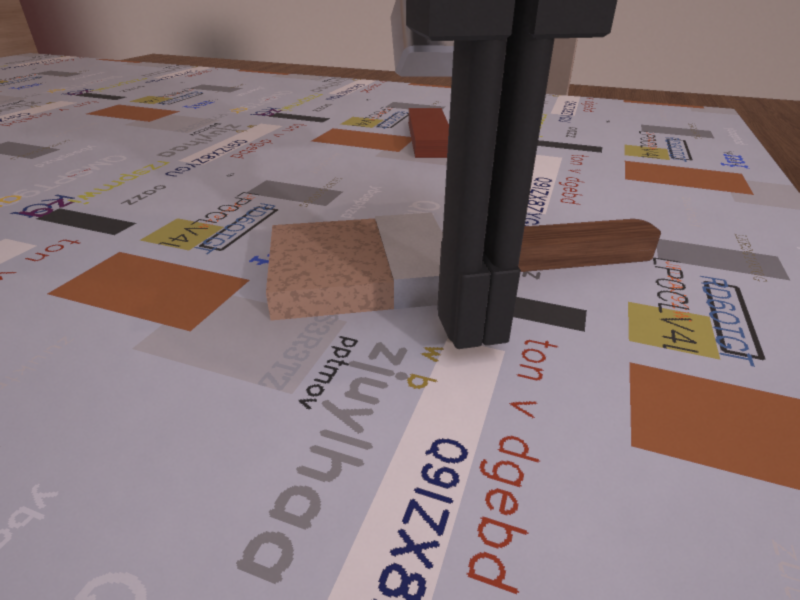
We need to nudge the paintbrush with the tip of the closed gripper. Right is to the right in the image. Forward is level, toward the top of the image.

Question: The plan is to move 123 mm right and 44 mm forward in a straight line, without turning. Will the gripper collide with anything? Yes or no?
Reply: No
